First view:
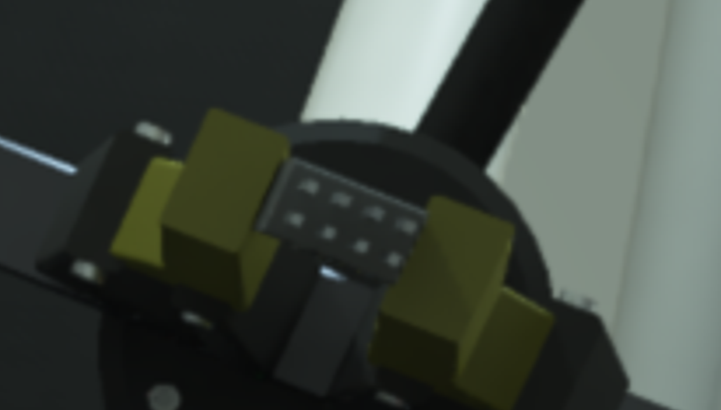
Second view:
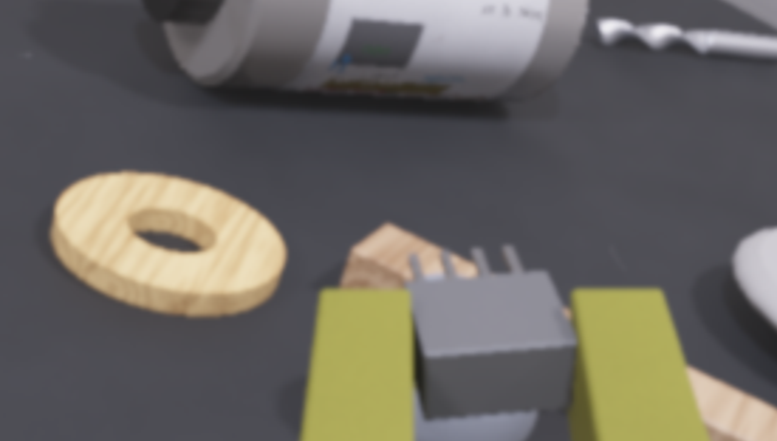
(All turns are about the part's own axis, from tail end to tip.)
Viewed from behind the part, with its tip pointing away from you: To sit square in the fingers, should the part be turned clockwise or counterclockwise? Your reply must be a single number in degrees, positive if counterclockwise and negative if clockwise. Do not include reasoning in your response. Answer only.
0
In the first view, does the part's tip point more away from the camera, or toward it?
toward
